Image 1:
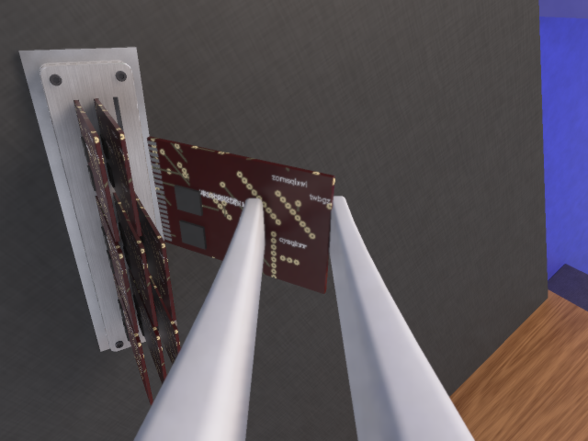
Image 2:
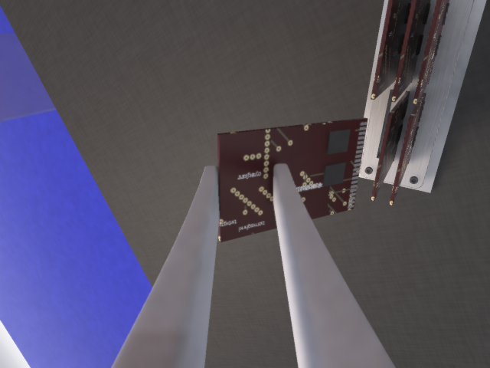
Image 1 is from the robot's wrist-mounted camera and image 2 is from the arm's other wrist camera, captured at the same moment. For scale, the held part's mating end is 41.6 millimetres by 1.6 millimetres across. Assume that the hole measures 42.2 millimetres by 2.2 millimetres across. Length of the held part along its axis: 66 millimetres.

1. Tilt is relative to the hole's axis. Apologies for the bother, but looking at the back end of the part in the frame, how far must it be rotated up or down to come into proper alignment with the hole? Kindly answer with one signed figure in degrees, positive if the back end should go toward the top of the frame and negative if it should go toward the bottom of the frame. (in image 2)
-1.9°

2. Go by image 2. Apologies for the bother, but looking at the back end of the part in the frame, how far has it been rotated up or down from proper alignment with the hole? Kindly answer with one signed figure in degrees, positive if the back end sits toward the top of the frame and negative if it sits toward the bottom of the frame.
+1.9°

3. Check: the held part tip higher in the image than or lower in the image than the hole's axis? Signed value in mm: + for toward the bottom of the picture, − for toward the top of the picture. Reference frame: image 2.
0.6

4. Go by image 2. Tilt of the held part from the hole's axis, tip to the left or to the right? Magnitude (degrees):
33.6° right

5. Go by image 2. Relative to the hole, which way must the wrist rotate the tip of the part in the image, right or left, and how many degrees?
Left, 33.6 degrees

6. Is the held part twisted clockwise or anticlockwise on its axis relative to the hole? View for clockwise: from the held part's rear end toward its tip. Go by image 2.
Anticlockwise
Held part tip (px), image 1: (157, 192)
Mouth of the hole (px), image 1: (123, 141)
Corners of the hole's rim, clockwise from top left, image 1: (112, 97), (117, 96), (132, 180), (128, 181)
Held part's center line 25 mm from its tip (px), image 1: (215, 208)
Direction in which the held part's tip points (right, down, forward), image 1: [-0.90, -0.24, 0.36]
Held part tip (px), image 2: (359, 165)
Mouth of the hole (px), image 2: (384, 125)
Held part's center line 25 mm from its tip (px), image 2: (313, 174)
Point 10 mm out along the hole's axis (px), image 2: (381, 129)
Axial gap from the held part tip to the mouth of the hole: 70.2 mm
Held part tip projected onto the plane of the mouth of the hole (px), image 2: (386, 126)
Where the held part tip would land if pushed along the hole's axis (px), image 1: (120, 140)
